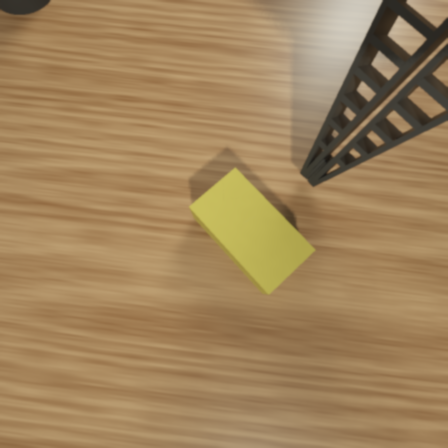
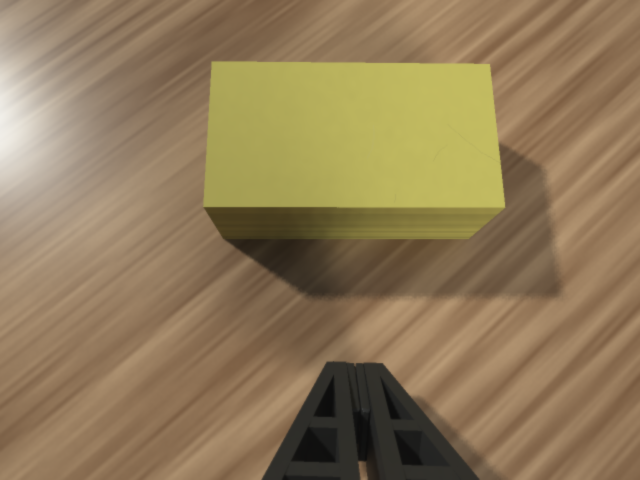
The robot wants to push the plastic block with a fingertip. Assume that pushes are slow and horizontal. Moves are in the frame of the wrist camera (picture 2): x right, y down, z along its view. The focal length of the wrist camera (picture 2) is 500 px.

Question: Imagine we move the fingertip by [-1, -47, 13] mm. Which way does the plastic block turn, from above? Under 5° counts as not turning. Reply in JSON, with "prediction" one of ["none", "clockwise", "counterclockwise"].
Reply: {"prediction": "none"}
